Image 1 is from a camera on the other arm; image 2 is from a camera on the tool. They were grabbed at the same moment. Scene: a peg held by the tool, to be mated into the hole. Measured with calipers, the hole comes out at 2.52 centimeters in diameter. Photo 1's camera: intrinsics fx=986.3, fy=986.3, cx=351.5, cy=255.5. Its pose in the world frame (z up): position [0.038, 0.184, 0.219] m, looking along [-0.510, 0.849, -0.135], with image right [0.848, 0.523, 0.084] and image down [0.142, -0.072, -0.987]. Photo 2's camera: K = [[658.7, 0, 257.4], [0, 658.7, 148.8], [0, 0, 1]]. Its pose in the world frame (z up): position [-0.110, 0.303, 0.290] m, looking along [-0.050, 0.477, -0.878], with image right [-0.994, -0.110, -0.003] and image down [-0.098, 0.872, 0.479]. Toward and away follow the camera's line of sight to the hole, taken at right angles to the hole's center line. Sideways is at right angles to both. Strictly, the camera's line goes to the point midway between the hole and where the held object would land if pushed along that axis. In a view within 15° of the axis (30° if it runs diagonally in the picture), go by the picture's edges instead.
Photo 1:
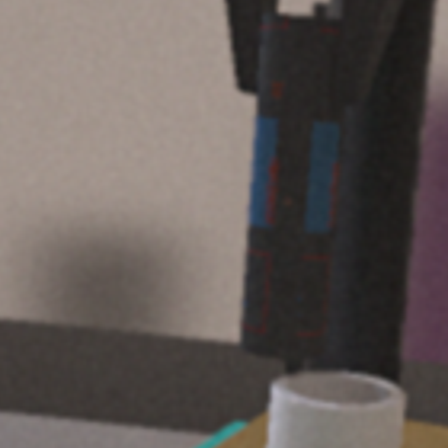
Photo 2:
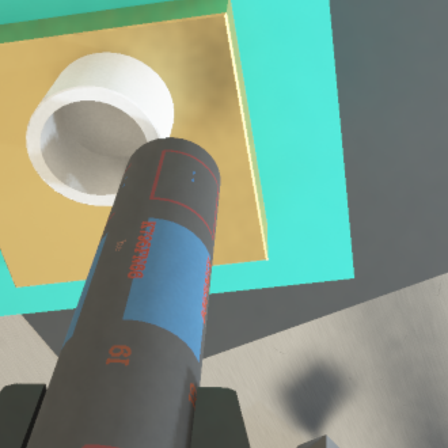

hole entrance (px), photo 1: (339, 389)
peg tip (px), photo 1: (282, 348)
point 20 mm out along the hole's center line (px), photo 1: (346, 307)
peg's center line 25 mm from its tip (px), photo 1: (289, 250)
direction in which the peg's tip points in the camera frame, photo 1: [-0.08, 0.99, 0.14]
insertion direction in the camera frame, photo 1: [-0.08, 0.99, 0.14]
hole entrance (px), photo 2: (94, 149)
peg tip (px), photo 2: (173, 179)
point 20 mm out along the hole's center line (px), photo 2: (73, 196)
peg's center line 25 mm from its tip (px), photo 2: (158, 246)
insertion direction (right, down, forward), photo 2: [0.00, -0.48, 0.88]
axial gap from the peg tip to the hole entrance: 6 mm
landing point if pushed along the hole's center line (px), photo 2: (175, 166)
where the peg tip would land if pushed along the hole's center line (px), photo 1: (280, 371)

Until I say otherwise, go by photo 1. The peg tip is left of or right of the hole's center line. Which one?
left

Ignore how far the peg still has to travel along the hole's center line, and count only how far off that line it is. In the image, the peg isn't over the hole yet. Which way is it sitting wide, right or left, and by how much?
Left, 15 mm

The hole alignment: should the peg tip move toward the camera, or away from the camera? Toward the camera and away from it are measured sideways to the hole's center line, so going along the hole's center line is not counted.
toward

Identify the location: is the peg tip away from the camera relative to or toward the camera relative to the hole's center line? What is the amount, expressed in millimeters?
away, 12 mm
